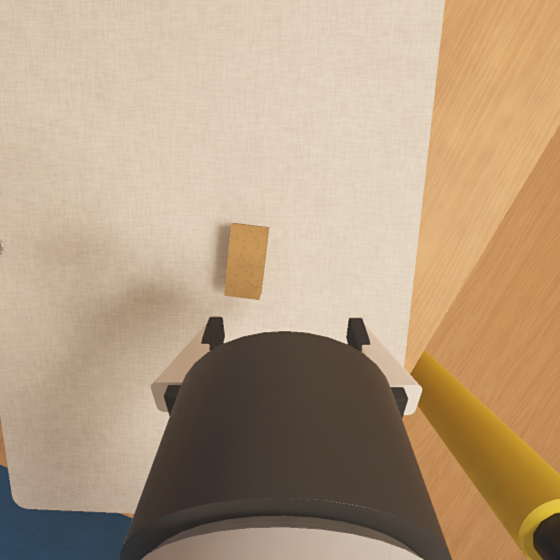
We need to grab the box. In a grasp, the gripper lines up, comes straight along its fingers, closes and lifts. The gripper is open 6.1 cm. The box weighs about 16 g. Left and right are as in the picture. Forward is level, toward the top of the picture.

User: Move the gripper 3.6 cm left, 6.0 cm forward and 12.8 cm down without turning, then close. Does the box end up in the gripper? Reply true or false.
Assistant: false

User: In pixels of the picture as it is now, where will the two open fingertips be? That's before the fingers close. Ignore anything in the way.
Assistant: (209, 211) and (279, 211)

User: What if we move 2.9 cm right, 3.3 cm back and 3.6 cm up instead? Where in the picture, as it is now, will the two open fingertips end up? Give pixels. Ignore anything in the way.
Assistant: (282, 435) and (434, 437)

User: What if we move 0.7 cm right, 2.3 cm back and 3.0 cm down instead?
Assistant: (246, 346) and (348, 347)
